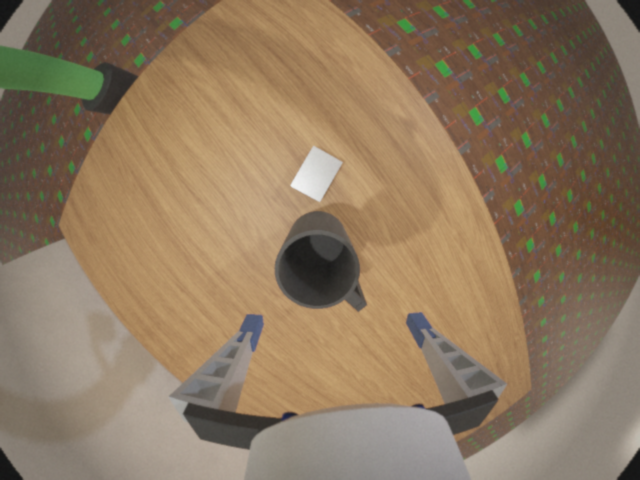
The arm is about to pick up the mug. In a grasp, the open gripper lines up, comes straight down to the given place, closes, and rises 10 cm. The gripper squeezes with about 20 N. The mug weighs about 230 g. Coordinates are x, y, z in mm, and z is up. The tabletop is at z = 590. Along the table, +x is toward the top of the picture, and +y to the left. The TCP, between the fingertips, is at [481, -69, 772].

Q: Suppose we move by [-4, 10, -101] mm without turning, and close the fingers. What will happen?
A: It's held firmly, and lifts cleanly.

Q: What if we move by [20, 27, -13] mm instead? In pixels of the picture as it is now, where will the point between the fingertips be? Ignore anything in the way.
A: [287, 278]

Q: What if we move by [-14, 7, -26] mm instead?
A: [322, 316]
